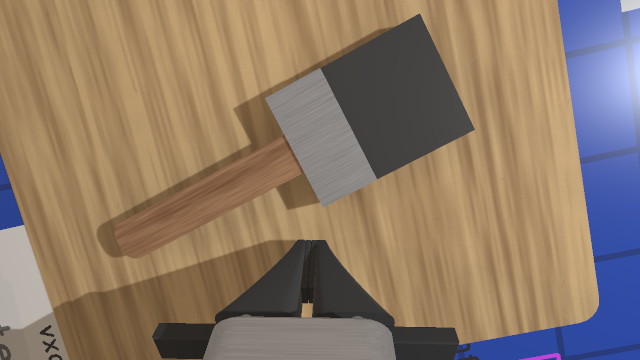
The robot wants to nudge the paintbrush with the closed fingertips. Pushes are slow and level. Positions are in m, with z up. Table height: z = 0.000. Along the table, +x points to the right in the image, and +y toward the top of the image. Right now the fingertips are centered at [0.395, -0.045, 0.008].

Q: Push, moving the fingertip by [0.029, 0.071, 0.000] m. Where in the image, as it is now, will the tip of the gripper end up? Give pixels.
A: [379, 84]

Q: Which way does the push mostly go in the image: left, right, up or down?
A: up

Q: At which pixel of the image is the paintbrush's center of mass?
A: [310, 145]

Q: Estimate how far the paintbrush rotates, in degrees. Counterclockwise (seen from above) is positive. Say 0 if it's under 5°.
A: 31

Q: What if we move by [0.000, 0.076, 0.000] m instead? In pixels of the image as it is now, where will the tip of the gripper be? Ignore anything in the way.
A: [311, 74]
